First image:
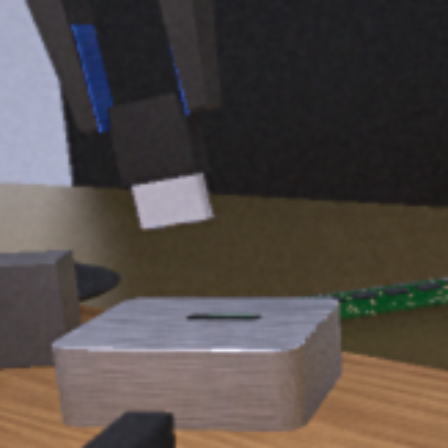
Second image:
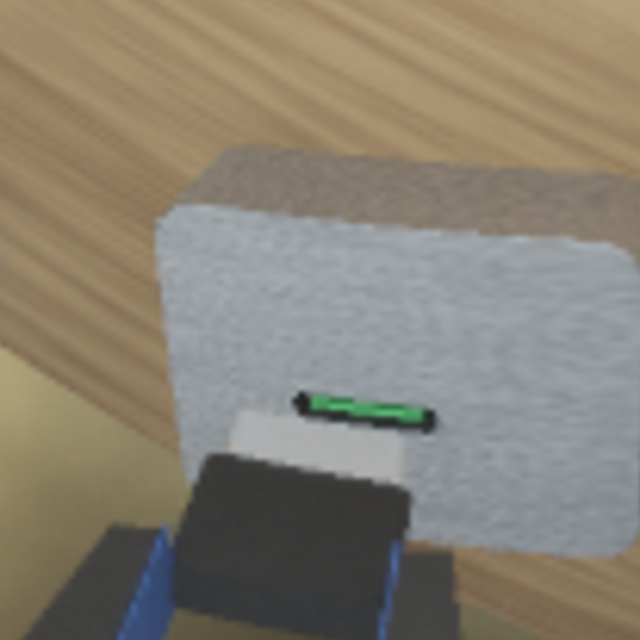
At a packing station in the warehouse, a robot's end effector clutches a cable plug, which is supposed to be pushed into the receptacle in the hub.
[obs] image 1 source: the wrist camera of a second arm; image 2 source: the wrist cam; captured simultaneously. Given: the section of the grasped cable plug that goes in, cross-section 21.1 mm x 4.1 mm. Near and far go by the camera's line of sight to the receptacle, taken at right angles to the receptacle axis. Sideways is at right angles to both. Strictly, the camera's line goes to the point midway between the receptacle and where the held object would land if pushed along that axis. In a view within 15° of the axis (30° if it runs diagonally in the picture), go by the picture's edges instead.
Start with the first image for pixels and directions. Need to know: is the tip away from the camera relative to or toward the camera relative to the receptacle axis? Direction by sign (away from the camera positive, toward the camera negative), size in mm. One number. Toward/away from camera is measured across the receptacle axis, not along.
-15.7

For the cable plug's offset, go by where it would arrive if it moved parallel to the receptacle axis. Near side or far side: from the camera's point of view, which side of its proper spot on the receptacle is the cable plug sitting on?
Near side

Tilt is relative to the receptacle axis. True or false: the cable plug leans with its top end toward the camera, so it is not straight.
False

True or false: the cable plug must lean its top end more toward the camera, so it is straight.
True

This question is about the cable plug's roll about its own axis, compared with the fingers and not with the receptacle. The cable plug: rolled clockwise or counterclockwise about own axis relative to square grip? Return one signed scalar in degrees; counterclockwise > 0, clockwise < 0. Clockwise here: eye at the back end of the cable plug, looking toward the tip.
-9

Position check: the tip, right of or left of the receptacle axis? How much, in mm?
left, 10.3 mm

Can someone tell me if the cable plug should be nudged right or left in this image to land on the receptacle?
It should be nudged right.

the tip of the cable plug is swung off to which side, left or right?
right

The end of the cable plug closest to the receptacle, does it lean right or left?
It leans right.
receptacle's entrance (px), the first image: [223, 317]
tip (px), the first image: [177, 223]
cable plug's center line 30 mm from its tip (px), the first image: [149, 109]
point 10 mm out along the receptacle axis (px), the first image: [220, 284]
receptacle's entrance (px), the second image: [364, 413]
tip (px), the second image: [321, 435]
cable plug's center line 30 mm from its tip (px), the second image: [280, 591]
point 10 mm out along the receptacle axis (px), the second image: [345, 451]
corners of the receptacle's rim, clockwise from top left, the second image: [291, 390], [438, 408], [439, 435], [294, 416]
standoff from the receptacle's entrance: 30.8 mm
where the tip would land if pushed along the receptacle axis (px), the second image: [386, 314]
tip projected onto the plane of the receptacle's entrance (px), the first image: [188, 334]
